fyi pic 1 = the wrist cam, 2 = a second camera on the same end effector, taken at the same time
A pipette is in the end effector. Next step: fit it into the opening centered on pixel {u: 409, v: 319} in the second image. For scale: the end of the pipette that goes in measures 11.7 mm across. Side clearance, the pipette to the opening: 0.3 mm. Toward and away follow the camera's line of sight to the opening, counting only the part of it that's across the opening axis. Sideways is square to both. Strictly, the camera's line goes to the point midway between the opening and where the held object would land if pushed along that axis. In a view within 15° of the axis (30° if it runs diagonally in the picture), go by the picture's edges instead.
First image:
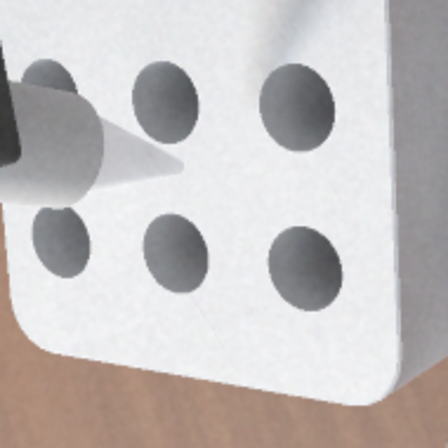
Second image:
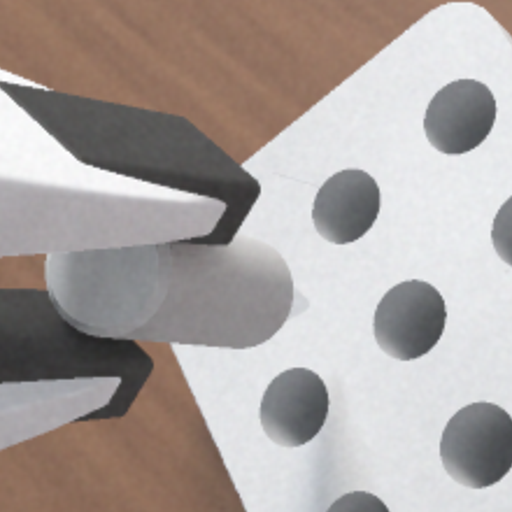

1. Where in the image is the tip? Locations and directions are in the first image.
(177, 167)
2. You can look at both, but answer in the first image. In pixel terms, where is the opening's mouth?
(165, 102)
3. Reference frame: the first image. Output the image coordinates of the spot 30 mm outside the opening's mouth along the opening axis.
(21, 137)
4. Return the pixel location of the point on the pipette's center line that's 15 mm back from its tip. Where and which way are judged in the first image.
(100, 155)
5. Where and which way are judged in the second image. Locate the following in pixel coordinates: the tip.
(301, 304)
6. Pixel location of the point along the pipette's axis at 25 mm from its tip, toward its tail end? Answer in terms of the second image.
(230, 290)
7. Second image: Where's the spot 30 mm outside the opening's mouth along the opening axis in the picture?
(297, 264)
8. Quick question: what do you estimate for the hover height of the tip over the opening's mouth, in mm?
10.6 mm
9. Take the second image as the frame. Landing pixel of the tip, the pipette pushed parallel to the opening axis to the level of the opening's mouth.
(340, 321)
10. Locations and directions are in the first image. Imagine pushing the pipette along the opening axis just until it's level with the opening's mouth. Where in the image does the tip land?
(222, 153)
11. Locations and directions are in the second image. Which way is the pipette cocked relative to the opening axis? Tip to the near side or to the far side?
Far side
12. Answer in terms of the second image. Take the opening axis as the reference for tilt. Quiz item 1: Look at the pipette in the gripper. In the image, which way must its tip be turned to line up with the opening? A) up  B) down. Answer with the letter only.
B
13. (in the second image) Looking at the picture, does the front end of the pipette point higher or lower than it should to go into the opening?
higher
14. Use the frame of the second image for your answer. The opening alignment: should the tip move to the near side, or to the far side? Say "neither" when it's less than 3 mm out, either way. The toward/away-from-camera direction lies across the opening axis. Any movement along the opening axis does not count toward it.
Near side
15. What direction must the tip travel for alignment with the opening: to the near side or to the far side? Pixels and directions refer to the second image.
Near side
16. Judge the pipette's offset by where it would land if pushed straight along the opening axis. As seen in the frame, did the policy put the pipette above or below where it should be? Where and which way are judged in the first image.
Below
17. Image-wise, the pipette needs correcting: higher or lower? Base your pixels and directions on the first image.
Higher
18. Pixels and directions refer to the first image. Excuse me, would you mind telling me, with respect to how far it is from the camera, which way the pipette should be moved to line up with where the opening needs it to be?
Farther from the camera
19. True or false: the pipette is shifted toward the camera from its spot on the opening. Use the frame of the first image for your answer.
True
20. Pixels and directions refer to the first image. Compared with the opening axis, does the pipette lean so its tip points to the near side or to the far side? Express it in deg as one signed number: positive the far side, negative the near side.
0
